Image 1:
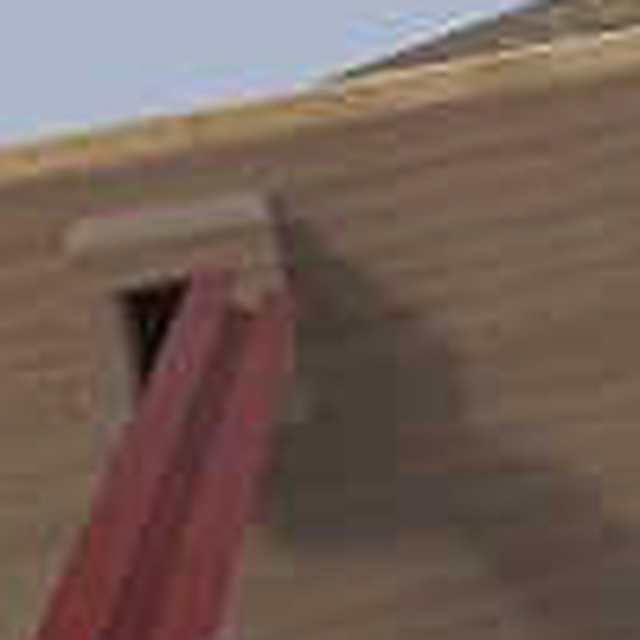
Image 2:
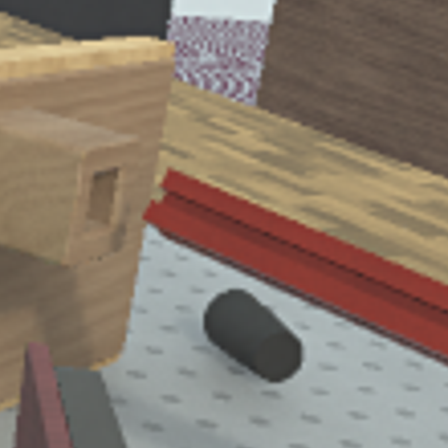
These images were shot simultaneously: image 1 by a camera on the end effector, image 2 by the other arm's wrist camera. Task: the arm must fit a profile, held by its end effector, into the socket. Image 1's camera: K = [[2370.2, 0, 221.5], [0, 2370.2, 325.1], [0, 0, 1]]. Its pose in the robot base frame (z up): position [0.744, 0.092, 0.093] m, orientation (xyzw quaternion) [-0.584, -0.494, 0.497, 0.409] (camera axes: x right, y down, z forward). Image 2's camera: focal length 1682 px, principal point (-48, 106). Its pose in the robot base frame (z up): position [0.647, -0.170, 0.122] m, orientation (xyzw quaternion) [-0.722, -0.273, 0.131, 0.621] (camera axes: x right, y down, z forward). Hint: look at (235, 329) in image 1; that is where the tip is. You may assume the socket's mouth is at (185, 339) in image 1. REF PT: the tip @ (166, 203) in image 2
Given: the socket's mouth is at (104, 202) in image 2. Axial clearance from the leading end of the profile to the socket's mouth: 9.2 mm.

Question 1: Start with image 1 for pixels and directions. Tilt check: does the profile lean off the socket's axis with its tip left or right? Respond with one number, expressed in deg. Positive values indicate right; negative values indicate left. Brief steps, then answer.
Tip at (235, 329)
50 mm back along its center line: (171, 514)
If it were straight, that would be at (251, 448)
The difference has a component of 79.8 px left
At about 13.83 px/mm, that's 79.8 / 13.83 = 5.8 mm
Its back end leans asin(5.8 / 50) = 7° that way, so its tip points right
=> +7
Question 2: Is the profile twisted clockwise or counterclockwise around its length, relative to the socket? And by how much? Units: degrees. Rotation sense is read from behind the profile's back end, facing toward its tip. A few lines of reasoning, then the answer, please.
Across its tip, its midline runs from (184, 312) to (286, 345)
Matched to the socket, that would run from (182, 336) to (288, 321)
So it's rolled about 28° clockwise
=> Clockwise, 28°
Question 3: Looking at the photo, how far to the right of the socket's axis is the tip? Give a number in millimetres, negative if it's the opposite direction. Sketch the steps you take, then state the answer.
Tip at (235, 329), socket at (185, 339)
Gap along the axis ≈ 9.2 mm
Pushed straight in, it lands at (233, 312)
Its miss has a component of 47.6 px right
Scale that way ≈ 10.34 px/mm
Offset = 47.6 / 10.34 = 4.6 mm
=> +4.6
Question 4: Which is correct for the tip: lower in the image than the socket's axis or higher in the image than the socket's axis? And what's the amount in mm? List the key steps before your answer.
Tip at (235, 329), socket at (185, 339)
Gap along the axis ≈ 9.2 mm
Pushed straight in, it lands at (233, 312)
Its miss has a component of 26.8 px toward the top of the picture
Scale that way ≈ 10.19 px/mm
Offset = 26.8 / 10.19 = 2.6 mm
=> Higher, 2.6 mm
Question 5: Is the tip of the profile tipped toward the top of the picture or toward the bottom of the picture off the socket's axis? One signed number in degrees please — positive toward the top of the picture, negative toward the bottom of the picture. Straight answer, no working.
+6
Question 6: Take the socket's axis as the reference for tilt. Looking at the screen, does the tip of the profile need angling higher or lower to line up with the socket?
Lower
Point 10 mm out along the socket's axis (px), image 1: (185, 358)
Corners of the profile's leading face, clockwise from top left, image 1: (199, 262), (302, 296), (270, 394), (168, 361)
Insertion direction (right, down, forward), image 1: [-0.02, -0.17, 0.99]
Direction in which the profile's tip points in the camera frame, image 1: [0.10, -0.27, 0.96]
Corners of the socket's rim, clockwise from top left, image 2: (95, 177), (124, 170), (114, 226), (85, 235)
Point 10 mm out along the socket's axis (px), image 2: (155, 217)
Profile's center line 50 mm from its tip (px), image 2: (425, 316)
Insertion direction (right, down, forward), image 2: [-0.82, -0.23, 0.53]
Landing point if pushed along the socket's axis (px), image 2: (120, 189)
